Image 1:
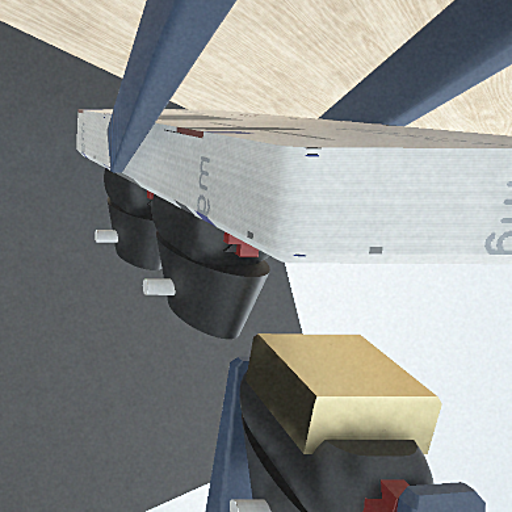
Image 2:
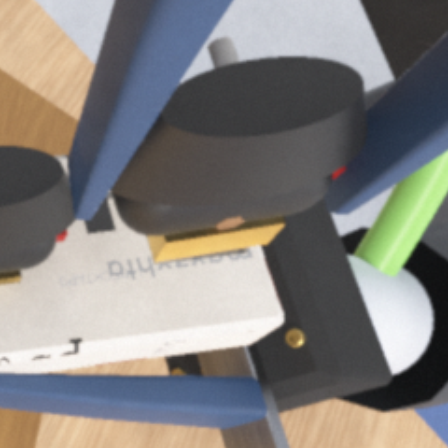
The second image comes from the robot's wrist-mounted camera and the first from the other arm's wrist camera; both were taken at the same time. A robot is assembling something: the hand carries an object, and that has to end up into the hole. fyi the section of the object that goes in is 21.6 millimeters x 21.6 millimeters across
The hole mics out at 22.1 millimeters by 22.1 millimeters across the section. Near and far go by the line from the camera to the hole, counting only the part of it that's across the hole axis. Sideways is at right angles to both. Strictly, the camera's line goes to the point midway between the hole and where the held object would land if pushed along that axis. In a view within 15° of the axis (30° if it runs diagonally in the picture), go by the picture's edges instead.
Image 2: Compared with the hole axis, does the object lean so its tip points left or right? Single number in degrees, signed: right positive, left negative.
4.4
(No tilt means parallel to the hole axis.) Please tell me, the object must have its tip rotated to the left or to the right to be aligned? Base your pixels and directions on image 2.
To the left.
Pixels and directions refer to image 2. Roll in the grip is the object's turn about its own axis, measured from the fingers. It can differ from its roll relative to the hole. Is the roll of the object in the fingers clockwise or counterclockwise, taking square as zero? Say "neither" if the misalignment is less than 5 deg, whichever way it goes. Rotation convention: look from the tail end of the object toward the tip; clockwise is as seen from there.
counterclockwise
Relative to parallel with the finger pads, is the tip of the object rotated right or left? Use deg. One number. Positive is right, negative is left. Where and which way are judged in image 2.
6.9
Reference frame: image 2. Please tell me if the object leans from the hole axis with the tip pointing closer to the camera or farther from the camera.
farther
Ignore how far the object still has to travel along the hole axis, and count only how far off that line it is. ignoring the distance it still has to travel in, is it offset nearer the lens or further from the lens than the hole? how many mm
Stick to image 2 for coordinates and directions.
nearer the lens, 13.9 mm
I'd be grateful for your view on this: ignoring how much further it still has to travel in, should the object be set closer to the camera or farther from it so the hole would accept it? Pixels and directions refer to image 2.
farther
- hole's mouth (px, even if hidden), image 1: [352, 239]
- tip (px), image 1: [340, 362]
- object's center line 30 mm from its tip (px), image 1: [310, 493]
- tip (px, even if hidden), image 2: [193, 205]
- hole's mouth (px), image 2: [187, 214]
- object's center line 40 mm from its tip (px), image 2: [258, 100]
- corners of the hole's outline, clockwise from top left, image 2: [128, 178], [219, 166], [248, 252], [154, 265]
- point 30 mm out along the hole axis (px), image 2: [242, 152]
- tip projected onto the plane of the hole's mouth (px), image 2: [150, 254]
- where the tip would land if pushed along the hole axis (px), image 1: [358, 223]
